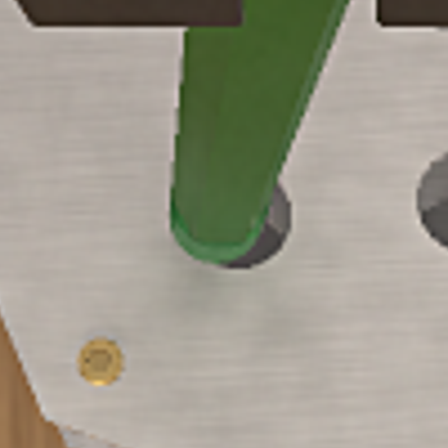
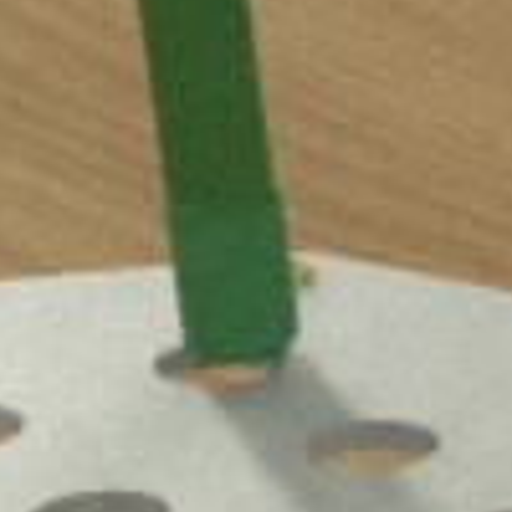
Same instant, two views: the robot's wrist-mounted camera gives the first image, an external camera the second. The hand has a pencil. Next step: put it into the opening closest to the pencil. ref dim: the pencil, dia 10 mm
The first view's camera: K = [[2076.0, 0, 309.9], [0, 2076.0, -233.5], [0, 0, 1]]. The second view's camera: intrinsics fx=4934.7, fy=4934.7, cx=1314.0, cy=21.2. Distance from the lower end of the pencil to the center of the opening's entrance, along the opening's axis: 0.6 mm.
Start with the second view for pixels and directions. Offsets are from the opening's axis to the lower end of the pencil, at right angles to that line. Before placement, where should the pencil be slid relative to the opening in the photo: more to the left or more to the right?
It should be slid more to the left.
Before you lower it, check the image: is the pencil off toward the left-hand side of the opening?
No
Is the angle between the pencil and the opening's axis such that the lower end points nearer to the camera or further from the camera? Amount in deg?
3° nearer
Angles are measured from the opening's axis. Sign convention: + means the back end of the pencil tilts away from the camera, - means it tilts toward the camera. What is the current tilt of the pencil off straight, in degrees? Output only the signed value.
+3
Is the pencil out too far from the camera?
Yes
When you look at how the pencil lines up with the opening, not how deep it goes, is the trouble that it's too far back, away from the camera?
Yes
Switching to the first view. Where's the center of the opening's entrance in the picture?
[238, 215]
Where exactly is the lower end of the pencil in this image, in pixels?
[216, 216]
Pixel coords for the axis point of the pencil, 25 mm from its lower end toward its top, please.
[224, 180]
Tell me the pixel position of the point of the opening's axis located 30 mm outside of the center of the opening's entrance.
[232, 144]
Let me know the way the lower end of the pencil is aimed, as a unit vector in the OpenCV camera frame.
[-0.08, 0.34, 0.94]
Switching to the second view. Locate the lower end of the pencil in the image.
[243, 349]
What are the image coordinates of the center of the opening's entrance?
[220, 361]
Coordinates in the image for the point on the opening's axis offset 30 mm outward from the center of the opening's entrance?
[204, 28]
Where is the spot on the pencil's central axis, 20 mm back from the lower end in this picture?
[211, 128]
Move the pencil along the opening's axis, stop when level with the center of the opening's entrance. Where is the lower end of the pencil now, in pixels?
[244, 355]
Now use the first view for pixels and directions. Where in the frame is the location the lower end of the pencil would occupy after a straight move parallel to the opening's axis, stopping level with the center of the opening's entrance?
[216, 217]
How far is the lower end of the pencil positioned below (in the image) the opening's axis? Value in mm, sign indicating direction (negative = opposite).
+0.3
